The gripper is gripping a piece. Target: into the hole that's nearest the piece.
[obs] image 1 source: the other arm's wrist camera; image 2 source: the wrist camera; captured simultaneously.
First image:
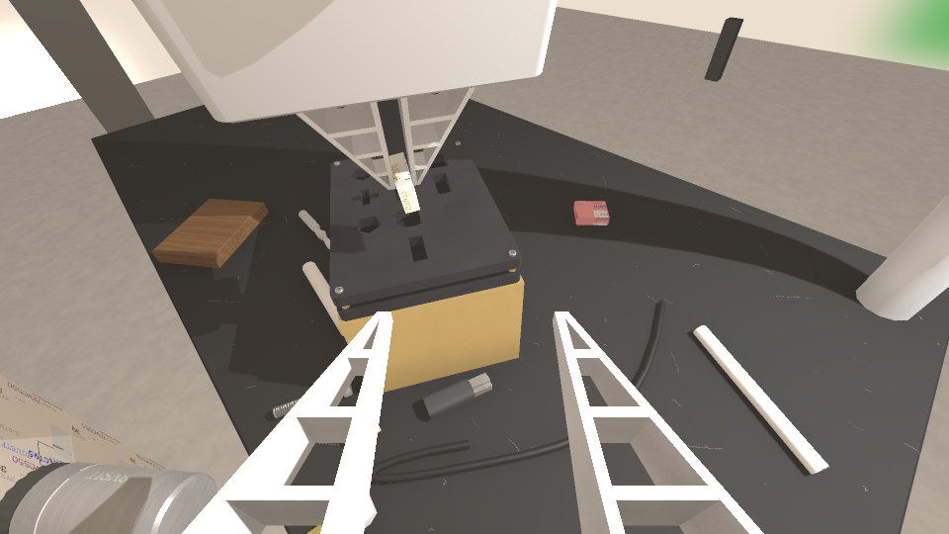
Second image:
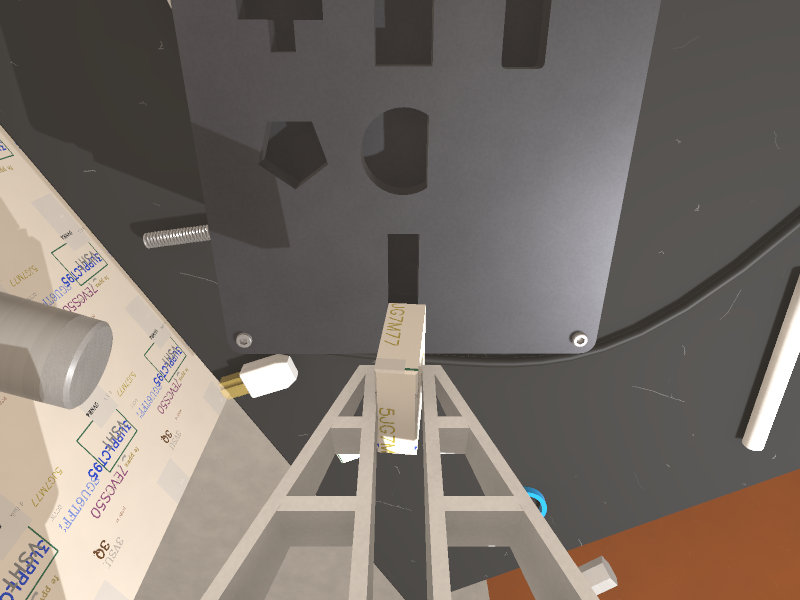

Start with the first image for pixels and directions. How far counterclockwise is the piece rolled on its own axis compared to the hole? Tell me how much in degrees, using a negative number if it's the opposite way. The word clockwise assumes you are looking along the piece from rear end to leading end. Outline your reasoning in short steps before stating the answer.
Across its leading end, its midline runs from (403, 201) to (416, 197)
Matched to the hole, that would run from (403, 201) to (416, 197)
So it's rolled about 0°
So: 0
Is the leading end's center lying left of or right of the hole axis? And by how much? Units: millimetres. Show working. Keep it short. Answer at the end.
Leading end at (409, 199), hole at (418, 248)
Gap along the axis ≈ 38.7 mm
Pushed straight in, it lands at (419, 249)
Its miss has a component of 1.1 px right
Scale that way ≈ 1.56 px/mm
Offset = 1.1 / 1.56 = 0.7 mm
So: Right, 0.7 mm
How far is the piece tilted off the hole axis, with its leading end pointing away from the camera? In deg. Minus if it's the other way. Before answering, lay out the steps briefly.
If it were straight, the piece would be seen about 56° from end-on
It's seen about 50° from end-on
Its rear end leans 56 - 50 = 6° closer to the camera, so its leading end points farther from the camera
So: +6
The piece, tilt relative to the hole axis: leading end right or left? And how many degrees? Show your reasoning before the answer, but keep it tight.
Leading end at (409, 199)
20 mm back along its center line: (400, 171)
If it were straight, that would be at (404, 168)
The difference has a component of 4.0 px left
At about 1.89 px/mm, that's 4.0 / 1.89 = 2.1 mm
Its rear end leans asin(2.1 / 20) = 6° that way, so its leading end points right
So: Right, 6 degrees
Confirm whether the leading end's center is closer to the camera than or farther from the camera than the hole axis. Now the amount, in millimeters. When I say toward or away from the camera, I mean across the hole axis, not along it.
Closer, 1.4 mm
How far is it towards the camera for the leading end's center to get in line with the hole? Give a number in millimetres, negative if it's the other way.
-1.4
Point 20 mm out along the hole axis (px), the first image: (413, 223)
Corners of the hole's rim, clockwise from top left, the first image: (408, 238), (422, 235), (428, 258), (413, 261)
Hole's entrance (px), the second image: (403, 271)
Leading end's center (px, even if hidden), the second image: (407, 343)
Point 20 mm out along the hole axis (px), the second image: (403, 301)
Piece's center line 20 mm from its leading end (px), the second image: (398, 402)
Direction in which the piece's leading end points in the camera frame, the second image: [0.10, -0.54, 0.84]
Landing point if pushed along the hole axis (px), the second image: (405, 275)
